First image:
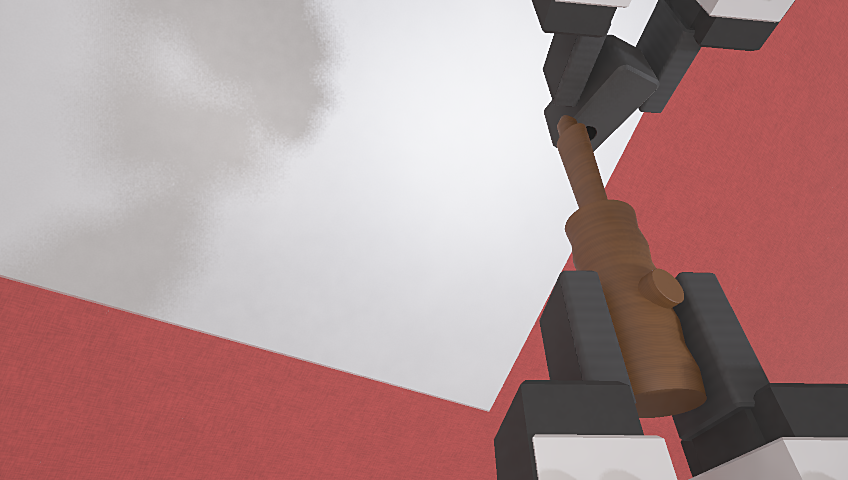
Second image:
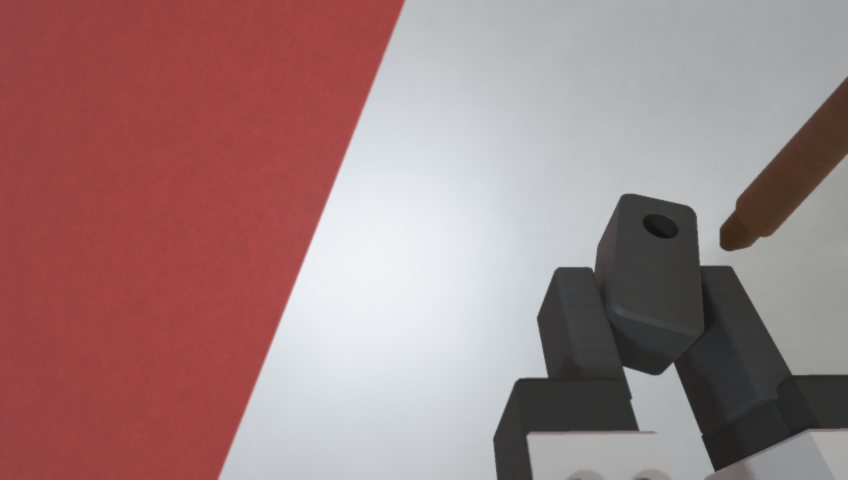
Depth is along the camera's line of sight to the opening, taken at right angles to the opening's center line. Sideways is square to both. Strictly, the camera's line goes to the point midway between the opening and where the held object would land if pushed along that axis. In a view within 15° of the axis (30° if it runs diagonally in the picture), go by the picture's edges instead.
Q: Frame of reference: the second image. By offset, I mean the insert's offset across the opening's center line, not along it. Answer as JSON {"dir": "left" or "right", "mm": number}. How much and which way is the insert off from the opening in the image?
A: {"dir": "right", "mm": 10.7}

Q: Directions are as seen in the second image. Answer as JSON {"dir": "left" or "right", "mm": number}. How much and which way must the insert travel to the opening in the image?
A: {"dir": "left", "mm": 10.7}

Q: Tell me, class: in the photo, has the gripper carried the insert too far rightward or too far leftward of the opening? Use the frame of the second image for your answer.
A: It has carried it too far rightward.

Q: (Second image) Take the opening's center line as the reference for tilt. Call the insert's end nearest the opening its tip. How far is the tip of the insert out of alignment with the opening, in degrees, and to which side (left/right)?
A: 2 degrees, left

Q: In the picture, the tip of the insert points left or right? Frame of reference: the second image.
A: left
